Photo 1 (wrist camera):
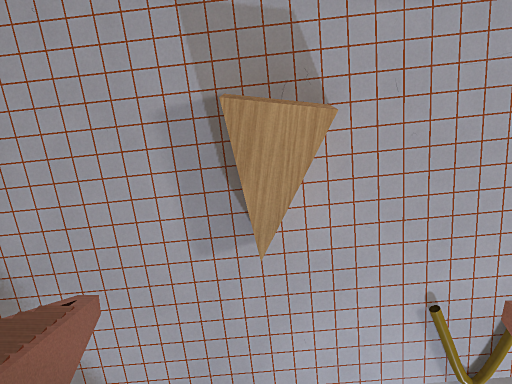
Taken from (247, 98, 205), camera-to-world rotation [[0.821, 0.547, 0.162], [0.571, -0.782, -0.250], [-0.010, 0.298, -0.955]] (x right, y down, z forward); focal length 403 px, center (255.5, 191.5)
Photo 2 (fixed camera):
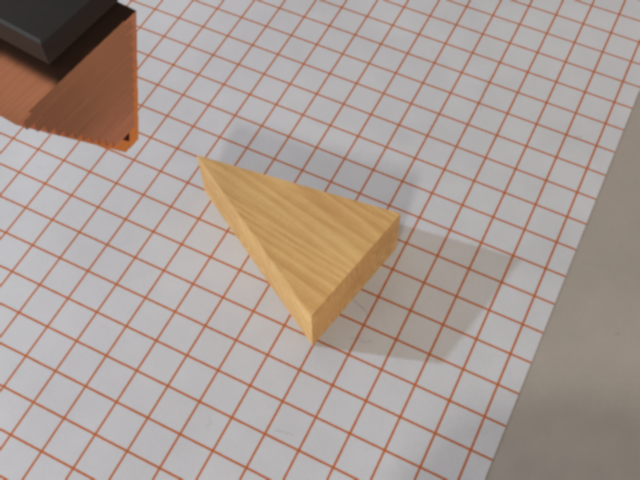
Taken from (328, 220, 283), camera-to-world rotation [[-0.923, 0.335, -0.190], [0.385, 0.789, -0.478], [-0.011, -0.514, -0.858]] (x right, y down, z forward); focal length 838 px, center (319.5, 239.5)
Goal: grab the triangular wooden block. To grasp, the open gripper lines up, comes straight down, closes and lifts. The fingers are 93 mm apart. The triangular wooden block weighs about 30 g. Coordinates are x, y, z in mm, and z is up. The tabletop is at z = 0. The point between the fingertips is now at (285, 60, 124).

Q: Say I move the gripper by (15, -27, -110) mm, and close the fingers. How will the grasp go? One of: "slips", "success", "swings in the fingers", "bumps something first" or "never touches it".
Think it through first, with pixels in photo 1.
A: Open fingertips: (183, 235) and (364, 237)
Their height above the table: 13 mm
Way in: clear.
The fingers overlap it by 12 mm from their tips.
Width at the pads: 8 mm
Once gripped, the pads press on it about 20° from head-on.
Weight: about 30 g
Center of mass: (271, 154), 43 mm horizontally from the middle of where it's gripped
The pads can hold that.
Answer: success
